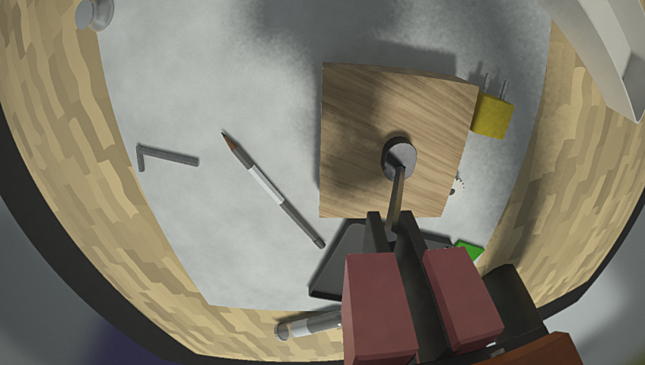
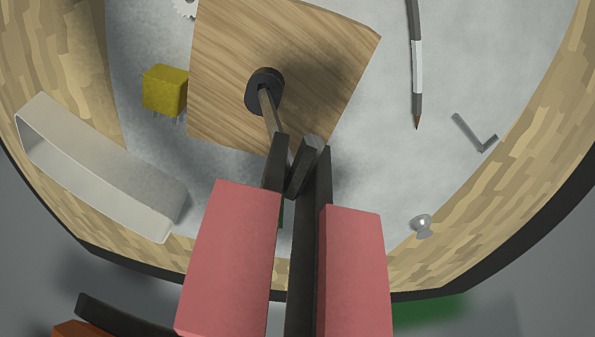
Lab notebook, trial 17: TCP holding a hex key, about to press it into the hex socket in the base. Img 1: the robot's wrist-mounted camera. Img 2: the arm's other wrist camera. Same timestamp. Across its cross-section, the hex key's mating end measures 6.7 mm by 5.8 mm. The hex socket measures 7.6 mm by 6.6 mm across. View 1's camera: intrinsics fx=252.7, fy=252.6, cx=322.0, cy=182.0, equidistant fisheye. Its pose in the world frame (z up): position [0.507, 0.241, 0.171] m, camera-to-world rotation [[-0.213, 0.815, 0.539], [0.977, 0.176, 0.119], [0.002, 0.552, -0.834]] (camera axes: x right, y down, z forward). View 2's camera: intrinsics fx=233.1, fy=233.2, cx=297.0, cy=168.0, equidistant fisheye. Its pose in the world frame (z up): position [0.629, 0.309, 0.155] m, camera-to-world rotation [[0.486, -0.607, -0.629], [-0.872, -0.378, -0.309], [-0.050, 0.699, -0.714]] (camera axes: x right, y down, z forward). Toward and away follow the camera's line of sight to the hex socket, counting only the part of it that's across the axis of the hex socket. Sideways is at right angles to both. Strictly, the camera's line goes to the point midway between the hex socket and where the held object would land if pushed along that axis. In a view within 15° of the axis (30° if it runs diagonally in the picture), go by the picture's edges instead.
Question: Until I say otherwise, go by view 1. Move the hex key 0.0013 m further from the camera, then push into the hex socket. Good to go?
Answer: Not yet. Tilt the hex key's back end 16° to the right and 11° further from the camera, pivoting on its tip. Then make that move, and push it straight in.
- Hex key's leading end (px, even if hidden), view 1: (400, 170)
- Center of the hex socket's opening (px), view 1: (400, 169)
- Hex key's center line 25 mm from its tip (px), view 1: (397, 192)
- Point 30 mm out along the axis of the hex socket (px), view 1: (414, 198)
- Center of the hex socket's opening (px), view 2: (263, 88)
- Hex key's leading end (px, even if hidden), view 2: (263, 92)
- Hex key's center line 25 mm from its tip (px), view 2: (272, 120)
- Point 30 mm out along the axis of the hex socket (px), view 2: (251, 117)
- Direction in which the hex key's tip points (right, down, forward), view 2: [-0.26, -0.75, 0.61]
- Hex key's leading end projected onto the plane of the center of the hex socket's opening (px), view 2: (264, 90)
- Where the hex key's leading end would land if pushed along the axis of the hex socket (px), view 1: (399, 168)
